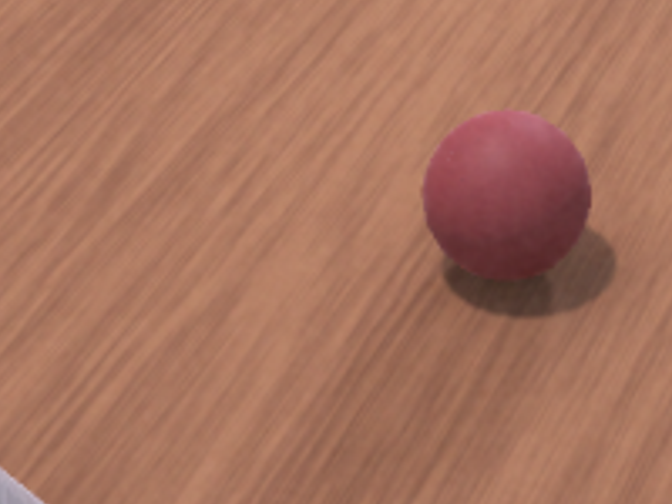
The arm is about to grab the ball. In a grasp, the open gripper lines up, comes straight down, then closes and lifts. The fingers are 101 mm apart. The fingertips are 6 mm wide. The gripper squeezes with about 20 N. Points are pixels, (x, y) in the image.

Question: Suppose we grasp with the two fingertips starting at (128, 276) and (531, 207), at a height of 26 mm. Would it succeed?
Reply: No.
